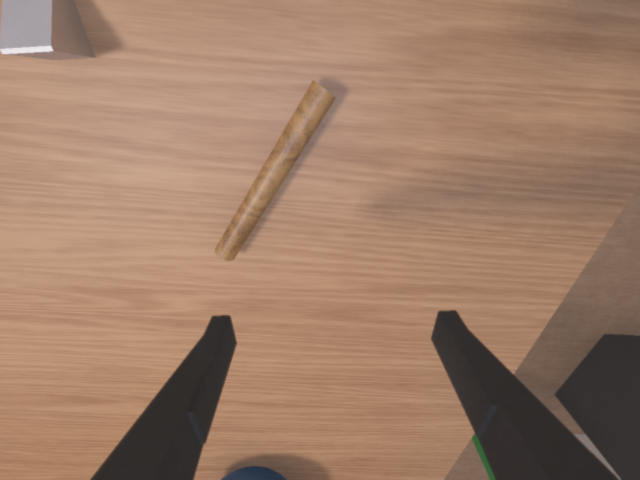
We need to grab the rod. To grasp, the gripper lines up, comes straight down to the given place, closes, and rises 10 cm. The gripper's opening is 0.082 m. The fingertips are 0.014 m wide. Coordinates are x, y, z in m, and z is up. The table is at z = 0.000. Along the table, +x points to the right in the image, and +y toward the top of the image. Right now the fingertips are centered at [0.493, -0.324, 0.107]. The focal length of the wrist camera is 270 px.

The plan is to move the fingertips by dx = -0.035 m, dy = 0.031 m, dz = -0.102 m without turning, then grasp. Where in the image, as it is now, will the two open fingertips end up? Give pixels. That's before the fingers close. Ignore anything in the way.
[215, 182] and [334, 180]

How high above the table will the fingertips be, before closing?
0.005 m

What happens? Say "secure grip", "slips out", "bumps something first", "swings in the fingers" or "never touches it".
secure grip
